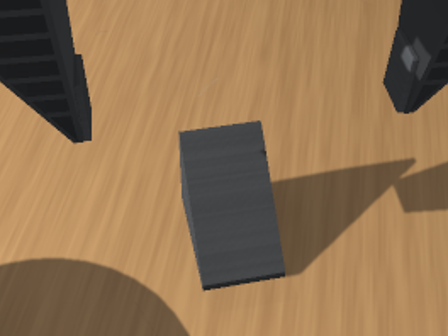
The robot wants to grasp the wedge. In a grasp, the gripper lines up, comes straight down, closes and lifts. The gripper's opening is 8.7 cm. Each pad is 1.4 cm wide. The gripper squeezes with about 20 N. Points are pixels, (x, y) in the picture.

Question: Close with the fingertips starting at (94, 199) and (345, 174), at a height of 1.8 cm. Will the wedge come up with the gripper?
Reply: Yes
